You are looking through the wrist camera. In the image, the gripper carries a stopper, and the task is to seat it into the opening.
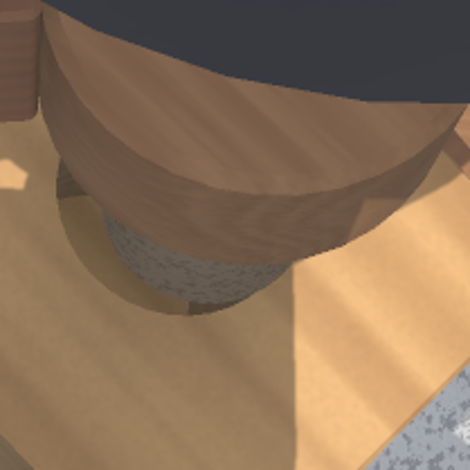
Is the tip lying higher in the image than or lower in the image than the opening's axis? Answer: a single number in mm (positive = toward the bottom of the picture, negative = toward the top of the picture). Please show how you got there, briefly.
Tip at (206, 204), opening at (179, 192)
Gap along the axis ≈ 4.3 mm
Pushed straight in, it lands at (193, 217)
Its miss has a component of 23.8 px toward the bottom of the picture
Scale that way ≈ 10.77 px/mm
Offset = 23.8 / 10.77 = 2.2 mm
Final answer: 2.2

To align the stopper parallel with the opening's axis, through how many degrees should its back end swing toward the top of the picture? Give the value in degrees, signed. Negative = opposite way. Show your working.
Tip at (206, 204)
20 mm back along its center line: (233, 108)
If it were straight, that would be at (274, 133)
The difference has a component of 24.5 px toward the top of the picture
At about 12.54 px/mm, that's 24.5 / 12.54 = 2.0 mm
Its back end leans asin(2.0 / 20) = 6° that way, so its tip points toward the bottom of the picture
Final answer: -6

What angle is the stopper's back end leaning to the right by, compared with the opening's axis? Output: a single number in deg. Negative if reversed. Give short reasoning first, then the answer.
Tip at (206, 204)
20 mm back along its center line: (233, 108)
If it were straight, that would be at (274, 133)
The difference has a component of 39.0 px to the left
At about 12.64 px/mm, that's 39.0 / 12.64 = 3.1 mm
Its back end leans asin(3.1 / 20) = 9° that way, so its tip points to the right
Final answer: -9
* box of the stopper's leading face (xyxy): [103, 108, 310, 302]
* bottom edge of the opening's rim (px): (181, 315)
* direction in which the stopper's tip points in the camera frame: [0.01, 0.25, 0.97]
